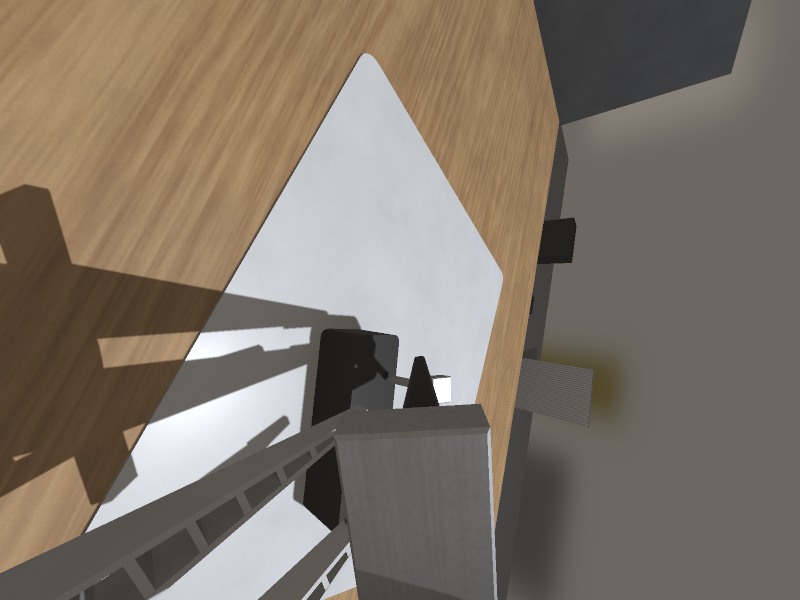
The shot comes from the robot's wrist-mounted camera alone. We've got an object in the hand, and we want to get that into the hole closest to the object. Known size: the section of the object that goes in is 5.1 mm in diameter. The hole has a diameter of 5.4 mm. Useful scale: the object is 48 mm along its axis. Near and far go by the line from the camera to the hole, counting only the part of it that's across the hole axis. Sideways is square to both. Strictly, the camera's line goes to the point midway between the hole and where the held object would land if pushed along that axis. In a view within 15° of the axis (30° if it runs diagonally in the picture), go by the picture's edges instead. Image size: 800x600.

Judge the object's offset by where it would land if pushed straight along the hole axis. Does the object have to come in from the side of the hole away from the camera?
Yes
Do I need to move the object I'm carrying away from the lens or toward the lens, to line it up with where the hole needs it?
I need to move it toward the lens.
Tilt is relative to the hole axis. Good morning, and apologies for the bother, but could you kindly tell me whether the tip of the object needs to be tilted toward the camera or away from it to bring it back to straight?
Toward
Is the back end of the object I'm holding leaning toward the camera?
Yes.
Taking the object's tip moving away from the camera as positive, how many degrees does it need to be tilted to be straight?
-17°
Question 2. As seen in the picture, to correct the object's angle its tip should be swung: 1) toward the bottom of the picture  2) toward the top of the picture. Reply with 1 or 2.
2
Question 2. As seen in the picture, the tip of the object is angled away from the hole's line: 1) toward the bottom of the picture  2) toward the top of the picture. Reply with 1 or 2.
1
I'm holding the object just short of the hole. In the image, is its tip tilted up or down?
Down
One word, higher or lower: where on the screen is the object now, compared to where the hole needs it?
lower
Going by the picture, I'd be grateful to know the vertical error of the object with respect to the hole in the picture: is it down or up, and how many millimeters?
Down, 1.5 mm
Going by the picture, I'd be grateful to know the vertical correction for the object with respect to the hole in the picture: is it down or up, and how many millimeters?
Up, 1.5 mm
